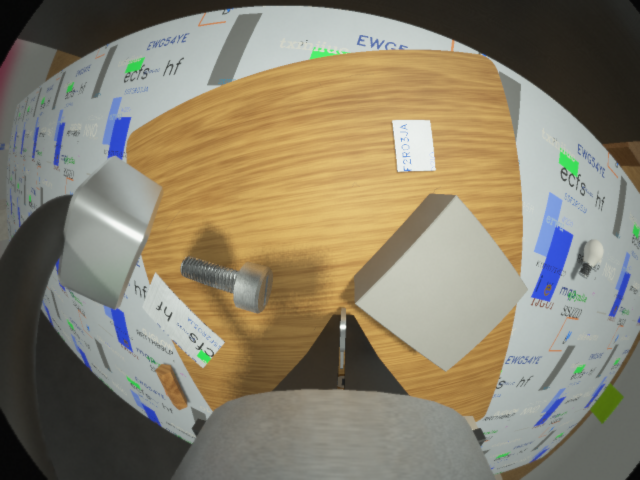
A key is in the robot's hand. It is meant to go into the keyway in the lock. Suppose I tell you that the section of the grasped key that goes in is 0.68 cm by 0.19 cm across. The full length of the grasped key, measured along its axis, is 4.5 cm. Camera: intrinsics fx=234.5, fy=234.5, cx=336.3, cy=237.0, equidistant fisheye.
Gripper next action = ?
Tilt the key's rear end 2° to the right and 3° toward the viewer, pivoting on its tip. Shift the key 2.3 mm to the right and 0.9 mm away from the viewer. Then guide it straight in.
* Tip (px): (341, 368)
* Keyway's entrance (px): (343, 381)
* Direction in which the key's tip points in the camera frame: [-0.02, 0.99, 0.14]
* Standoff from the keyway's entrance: 15.2 mm
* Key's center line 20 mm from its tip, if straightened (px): (343, 346)
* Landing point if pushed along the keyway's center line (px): (340, 382)
